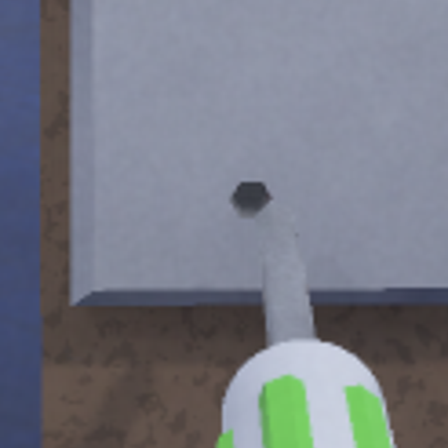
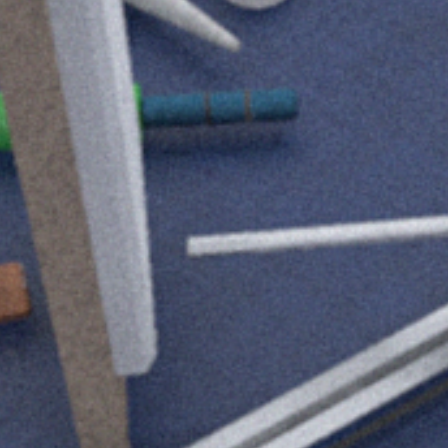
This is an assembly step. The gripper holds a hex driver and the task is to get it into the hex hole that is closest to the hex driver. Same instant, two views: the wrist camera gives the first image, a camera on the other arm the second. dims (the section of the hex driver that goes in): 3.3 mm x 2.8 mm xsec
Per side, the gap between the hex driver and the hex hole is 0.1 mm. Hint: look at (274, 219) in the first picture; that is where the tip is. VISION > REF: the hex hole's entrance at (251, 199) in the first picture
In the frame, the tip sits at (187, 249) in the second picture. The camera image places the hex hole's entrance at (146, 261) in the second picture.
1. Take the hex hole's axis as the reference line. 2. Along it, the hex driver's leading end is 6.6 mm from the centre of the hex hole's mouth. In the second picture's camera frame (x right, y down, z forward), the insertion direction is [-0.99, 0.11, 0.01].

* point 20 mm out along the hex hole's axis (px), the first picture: (264, 271)
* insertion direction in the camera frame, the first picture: [-0.04, -0.16, 0.99]
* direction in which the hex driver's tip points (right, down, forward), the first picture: [-0.02, -0.17, 0.98]
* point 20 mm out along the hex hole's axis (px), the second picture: (274, 247)
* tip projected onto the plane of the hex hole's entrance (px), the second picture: (146, 253)
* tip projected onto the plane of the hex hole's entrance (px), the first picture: (269, 198)

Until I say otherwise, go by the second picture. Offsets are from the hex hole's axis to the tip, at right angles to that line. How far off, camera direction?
0.9 mm too far from the camera.

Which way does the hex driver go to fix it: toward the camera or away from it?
Toward the camera, 0.9 mm.

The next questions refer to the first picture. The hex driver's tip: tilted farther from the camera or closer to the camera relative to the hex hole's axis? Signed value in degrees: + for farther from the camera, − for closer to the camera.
0
